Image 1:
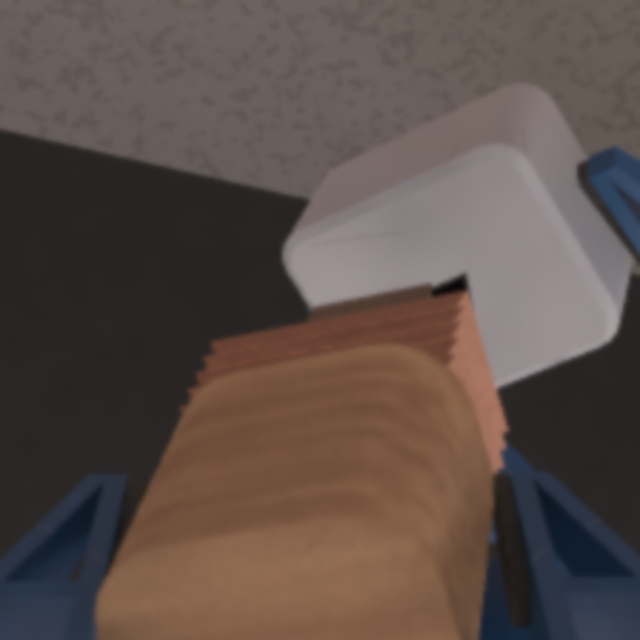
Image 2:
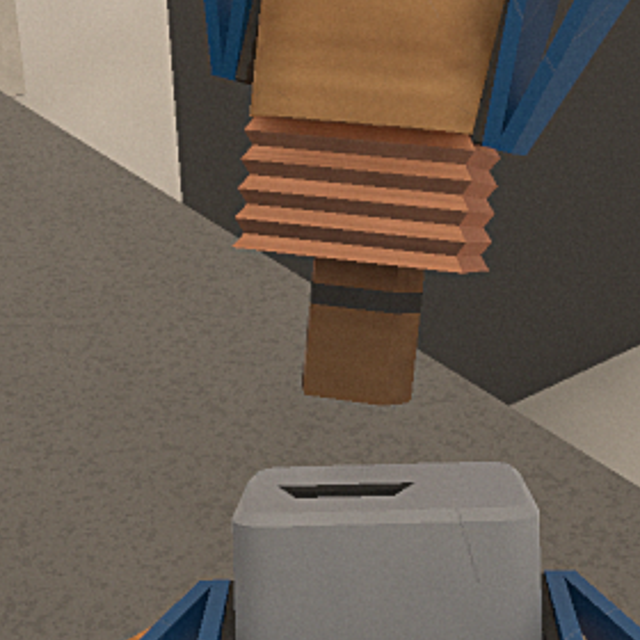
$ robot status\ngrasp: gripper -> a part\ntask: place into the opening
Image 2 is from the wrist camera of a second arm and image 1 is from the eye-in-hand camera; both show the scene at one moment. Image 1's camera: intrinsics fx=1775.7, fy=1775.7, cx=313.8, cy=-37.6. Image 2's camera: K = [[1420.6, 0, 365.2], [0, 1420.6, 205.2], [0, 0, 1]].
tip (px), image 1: (378, 314)
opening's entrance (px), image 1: (422, 321)
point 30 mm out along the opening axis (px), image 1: (363, 462)
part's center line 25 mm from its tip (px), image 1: (347, 421)
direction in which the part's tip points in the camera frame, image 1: [0.16, -0.25, 0.95]
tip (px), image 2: (349, 398)
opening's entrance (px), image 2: (345, 490)
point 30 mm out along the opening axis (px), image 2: (338, 238)
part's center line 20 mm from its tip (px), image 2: (365, 237)
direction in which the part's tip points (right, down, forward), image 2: [-0.10, 0.99, 0.00]
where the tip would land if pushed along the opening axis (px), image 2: (351, 478)
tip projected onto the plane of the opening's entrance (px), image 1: (397, 273)
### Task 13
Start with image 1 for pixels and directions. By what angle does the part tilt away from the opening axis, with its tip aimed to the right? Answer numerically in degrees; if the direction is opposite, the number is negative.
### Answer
-4.1
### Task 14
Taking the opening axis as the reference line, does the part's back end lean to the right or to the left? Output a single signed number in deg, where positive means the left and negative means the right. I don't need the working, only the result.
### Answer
-4.1
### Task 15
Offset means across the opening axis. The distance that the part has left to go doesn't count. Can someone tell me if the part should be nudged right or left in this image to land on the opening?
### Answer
It should be nudged right.
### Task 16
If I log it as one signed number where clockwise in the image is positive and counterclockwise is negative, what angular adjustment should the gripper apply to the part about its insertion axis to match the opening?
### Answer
-15.1°
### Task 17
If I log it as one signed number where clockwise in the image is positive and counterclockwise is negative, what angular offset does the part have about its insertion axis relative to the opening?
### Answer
15.1°
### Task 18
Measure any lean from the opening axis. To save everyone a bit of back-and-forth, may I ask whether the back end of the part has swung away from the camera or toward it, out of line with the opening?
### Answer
Toward
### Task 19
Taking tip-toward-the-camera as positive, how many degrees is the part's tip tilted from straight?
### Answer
-6.2 degrees
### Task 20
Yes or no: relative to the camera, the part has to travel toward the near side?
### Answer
No
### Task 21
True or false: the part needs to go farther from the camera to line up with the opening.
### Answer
True
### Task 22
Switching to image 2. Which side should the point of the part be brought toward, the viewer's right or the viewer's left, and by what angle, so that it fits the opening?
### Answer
The viewer's right, 7.4°
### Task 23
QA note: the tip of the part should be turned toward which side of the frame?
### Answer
Right
